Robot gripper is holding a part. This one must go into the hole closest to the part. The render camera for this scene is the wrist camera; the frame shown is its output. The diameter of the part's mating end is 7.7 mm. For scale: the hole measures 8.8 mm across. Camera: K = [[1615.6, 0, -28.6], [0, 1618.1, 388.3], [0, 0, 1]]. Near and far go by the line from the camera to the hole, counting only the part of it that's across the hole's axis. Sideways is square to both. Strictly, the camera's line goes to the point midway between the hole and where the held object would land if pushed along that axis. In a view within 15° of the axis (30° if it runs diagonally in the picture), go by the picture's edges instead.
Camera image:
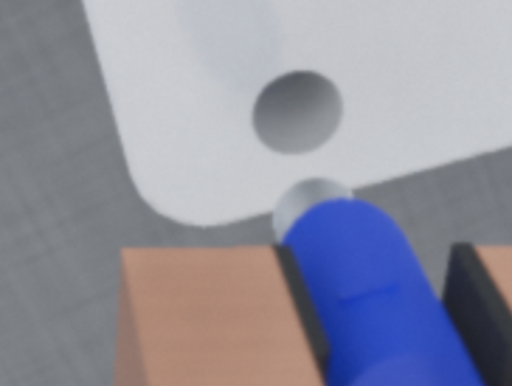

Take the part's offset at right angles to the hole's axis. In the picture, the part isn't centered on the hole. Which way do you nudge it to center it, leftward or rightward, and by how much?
Rightward, 2.4 mm
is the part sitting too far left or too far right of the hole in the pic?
too far left
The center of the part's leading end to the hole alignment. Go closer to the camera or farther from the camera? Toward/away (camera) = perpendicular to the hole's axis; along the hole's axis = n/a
Closer
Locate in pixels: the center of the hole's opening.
(297, 113)
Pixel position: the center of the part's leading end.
(310, 205)
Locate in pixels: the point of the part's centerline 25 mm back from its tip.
(370, 346)
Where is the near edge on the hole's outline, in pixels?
(280, 75)
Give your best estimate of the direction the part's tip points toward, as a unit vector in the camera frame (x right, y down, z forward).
[-0.02, -0.54, 0.84]
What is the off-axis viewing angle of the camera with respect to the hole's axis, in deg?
26°
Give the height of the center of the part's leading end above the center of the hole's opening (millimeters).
9.6 mm
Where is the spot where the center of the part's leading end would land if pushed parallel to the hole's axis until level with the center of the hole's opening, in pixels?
(291, 161)
